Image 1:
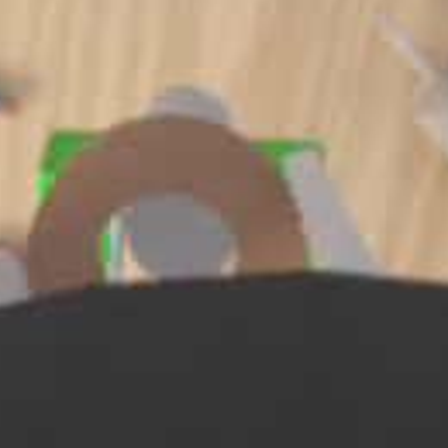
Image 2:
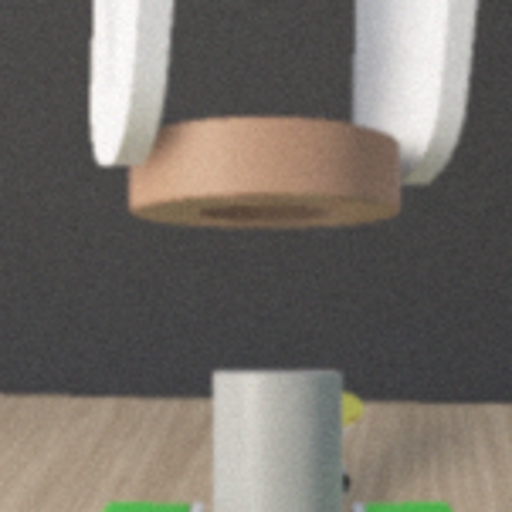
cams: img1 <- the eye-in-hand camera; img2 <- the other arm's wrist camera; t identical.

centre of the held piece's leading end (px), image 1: x=168, y=247
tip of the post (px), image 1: x=181, y=228
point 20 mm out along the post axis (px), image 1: x=180, y=271
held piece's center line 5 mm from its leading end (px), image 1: x=167, y=258
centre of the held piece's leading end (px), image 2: x=265, y=213
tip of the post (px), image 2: x=278, y=372
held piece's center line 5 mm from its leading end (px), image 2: x=265, y=169
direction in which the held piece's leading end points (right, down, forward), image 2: [0.00, 1.00, 0.02]
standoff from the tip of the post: 17.5 mm
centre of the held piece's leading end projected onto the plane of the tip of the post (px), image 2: x=265, y=371
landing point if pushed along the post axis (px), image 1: x=170, y=211
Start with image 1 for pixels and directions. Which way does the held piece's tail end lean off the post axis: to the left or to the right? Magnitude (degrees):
0.1° left
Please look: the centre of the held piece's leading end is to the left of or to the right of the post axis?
left
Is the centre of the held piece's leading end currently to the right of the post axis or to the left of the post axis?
left
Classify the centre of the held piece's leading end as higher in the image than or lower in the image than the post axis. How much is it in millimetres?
2.1 mm higher
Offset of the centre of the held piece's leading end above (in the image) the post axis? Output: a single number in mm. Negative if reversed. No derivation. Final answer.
2.1
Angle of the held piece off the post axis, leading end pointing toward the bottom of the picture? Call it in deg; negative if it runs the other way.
-0.4
